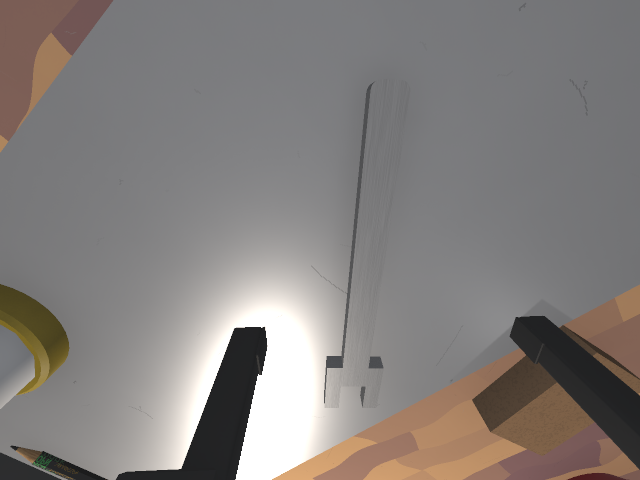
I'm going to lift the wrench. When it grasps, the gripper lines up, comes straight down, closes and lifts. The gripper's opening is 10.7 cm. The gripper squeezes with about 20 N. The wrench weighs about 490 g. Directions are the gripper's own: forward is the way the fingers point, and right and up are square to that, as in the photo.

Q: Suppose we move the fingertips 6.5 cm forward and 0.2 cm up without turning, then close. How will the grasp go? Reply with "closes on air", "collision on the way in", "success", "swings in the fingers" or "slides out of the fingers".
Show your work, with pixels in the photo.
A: Open fingertips: (281, 261) and (445, 255)
Their height above the table: 0.6 cm
Way in: clear.
The fingers overlap it by 0.6 cm from their tips.
Width at the pads: 1.9 cm
Once gripped, the pads press on it head-on.
Weight: about 490 g
Center of mass: (362, 295), 2.9 cm horizontally from the middle of where it's gripped
The pads can hold that.
Answer: success
